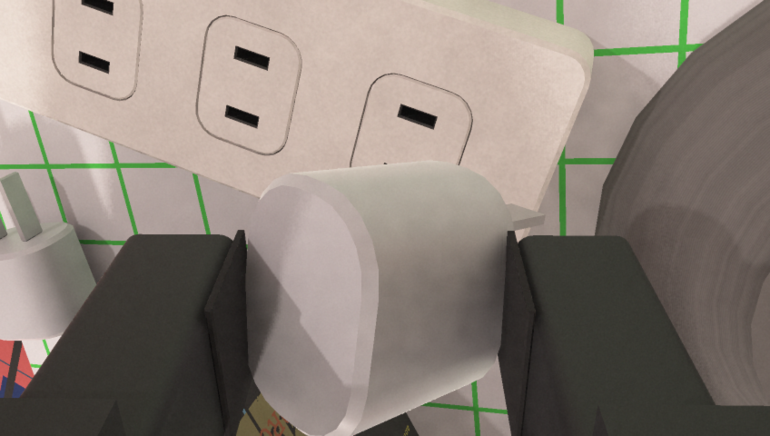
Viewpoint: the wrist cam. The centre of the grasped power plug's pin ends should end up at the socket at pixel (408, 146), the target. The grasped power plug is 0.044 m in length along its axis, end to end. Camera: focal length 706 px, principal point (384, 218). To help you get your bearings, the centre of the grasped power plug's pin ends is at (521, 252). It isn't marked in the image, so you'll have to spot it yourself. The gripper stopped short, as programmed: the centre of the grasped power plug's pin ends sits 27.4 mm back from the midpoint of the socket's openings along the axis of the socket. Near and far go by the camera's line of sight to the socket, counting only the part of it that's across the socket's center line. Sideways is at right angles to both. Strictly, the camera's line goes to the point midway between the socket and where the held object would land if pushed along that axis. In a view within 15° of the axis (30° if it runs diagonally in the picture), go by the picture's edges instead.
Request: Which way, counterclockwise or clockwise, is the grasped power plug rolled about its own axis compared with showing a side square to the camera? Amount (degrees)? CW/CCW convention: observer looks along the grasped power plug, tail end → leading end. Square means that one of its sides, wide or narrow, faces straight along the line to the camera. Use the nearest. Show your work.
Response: Across its leading end, its midline runs from (514, 294) to (529, 208)
Square to the camera, that would run from (534, 296) to (509, 208)
So it's rolled about 30° clockwise
Answer: Clockwise, 30 degrees

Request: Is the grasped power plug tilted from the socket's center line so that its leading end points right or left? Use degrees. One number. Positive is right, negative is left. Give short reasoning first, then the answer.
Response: Leading end at (521, 252)
30 mm back along its center line: (383, 288)
If it were straight, that would be at (492, 365)
The difference has a component of 130.0 px left
At about 8.23 px/mm, that's 130.0 / 8.23 = 15.8 mm
Its tail end leans asin(15.8 / 30) = 32° that way, so its leading end points right
Answer: 32

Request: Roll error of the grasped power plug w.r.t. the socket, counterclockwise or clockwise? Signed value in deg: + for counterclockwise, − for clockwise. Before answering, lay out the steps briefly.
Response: Across its leading end, its midline runs from (514, 294) to (529, 208)
Matched to the socket, that would run from (505, 289) to (538, 213)
So it's rolled about 14° counterclockwise
Answer: 14
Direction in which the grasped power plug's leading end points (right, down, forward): [0.71, -0.12, 0.69]
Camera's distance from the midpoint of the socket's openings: 13.9 cm
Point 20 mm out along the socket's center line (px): (378, 183)
